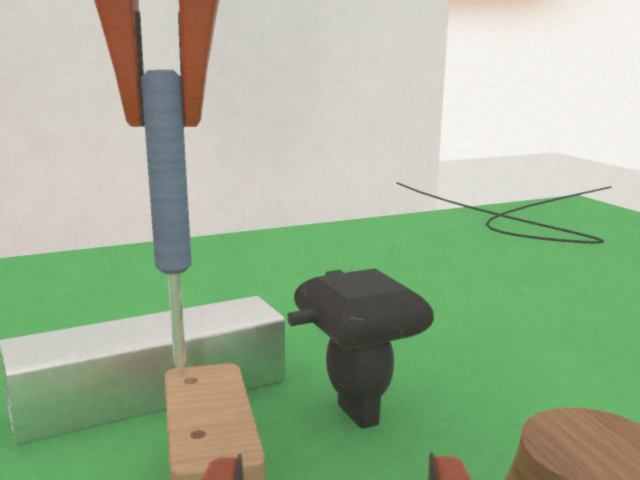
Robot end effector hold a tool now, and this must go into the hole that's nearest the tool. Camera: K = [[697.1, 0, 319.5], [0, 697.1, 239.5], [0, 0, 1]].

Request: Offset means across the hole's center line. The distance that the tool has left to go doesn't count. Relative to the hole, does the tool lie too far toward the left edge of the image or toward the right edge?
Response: It lies too far toward the left edge.

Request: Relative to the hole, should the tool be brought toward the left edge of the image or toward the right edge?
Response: It should be brought toward the right edge.
